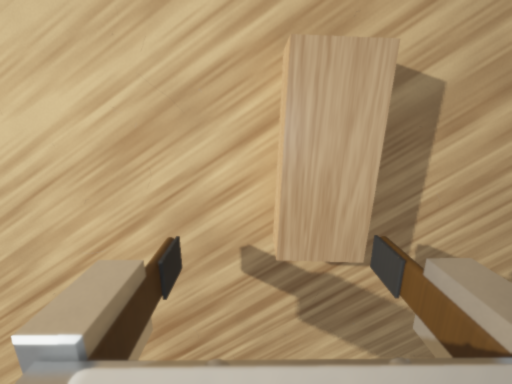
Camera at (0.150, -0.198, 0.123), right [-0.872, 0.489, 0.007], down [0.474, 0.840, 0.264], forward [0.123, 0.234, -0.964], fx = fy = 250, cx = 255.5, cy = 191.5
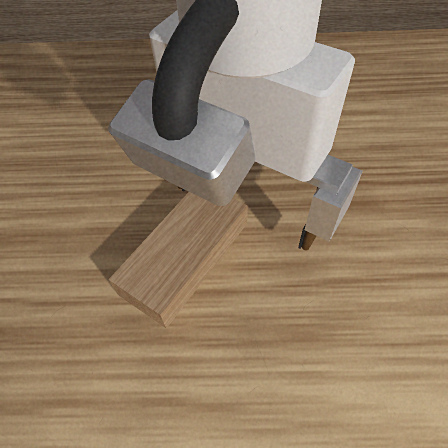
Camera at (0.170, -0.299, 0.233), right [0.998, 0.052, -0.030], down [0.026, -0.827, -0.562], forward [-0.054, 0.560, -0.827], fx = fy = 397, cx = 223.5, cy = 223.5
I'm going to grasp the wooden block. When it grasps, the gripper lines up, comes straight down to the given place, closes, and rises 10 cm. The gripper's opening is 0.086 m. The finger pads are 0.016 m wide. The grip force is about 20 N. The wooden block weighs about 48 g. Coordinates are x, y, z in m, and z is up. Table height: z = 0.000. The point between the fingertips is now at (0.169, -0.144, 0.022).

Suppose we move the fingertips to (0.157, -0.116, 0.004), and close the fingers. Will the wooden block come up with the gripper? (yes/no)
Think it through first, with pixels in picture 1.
Open fingertips: (238, 266) and (396, 265)
Their height above the table: 0.004 m
Way in: clear.
Between the pads: nothing. They close 0.005 m to the side of it.
Answer: no

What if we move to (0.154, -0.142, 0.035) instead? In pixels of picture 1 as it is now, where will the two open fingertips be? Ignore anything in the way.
(205, 257) and (422, 256)

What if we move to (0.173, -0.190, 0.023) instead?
(109, 170) and (320, 169)

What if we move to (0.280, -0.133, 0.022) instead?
(14, 365) and (181, 364)

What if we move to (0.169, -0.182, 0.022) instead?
(130, 180) and (336, 179)
